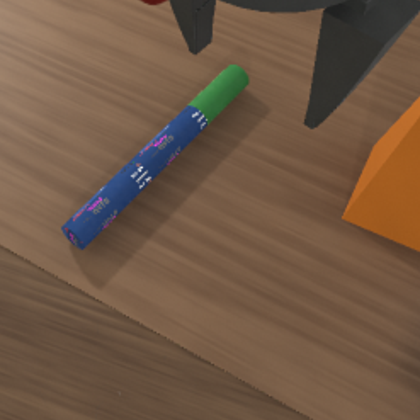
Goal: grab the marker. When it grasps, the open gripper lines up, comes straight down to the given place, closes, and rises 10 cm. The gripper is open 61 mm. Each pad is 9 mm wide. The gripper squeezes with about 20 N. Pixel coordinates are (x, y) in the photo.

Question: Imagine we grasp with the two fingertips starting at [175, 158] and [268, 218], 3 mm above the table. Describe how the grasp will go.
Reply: A finger hits the marker on the way in.
